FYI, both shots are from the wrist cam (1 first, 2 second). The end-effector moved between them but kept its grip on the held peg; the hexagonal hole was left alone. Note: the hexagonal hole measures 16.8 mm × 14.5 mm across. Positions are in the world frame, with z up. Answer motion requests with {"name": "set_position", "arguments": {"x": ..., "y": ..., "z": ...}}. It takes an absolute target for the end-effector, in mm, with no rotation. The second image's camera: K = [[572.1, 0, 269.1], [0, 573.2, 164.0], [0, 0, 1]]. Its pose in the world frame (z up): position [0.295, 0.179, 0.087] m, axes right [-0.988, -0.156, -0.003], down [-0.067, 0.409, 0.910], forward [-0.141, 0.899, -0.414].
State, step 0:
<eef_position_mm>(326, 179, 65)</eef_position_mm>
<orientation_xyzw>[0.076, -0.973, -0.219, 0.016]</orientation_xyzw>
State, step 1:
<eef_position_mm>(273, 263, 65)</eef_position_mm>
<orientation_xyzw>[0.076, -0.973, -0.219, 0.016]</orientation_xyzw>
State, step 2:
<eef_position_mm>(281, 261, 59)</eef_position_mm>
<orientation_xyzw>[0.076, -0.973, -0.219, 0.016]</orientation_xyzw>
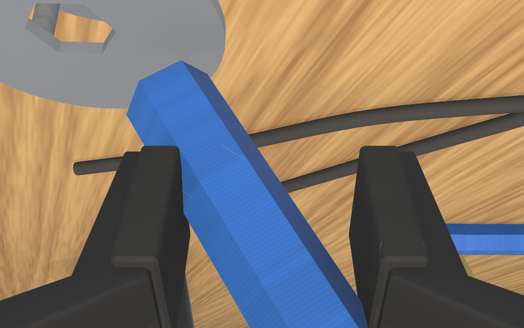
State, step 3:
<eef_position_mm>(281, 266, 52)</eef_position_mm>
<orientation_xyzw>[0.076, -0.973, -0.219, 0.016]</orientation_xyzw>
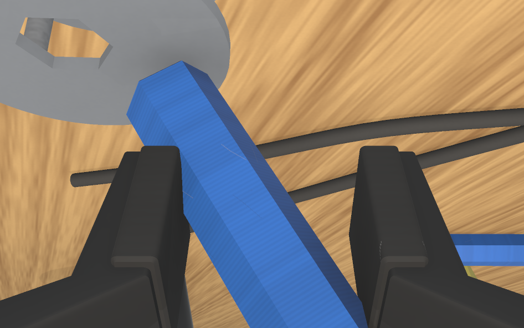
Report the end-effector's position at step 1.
(273, 263, 65)

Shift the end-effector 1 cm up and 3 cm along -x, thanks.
{"name": "set_position", "arguments": {"x": 251, "y": 266, "z": 62}}
